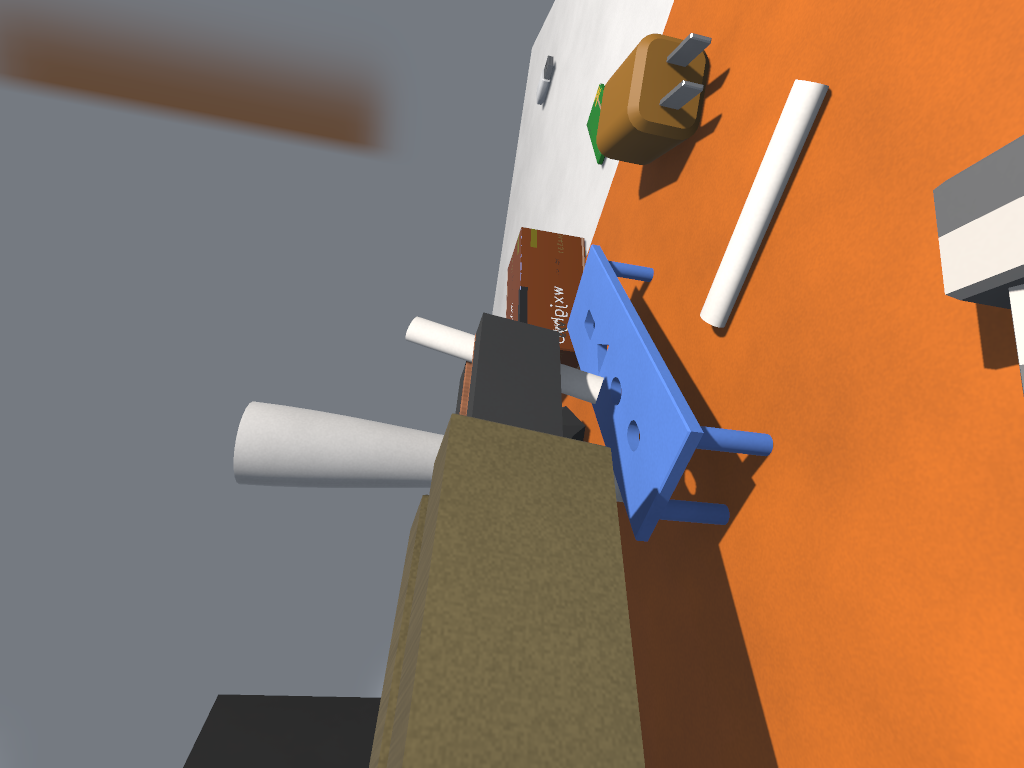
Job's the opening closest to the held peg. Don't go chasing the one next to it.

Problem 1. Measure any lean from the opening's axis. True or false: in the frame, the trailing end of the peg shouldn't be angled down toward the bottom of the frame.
False
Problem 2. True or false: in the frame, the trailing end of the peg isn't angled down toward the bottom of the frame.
True
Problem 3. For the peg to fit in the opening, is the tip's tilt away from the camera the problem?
No
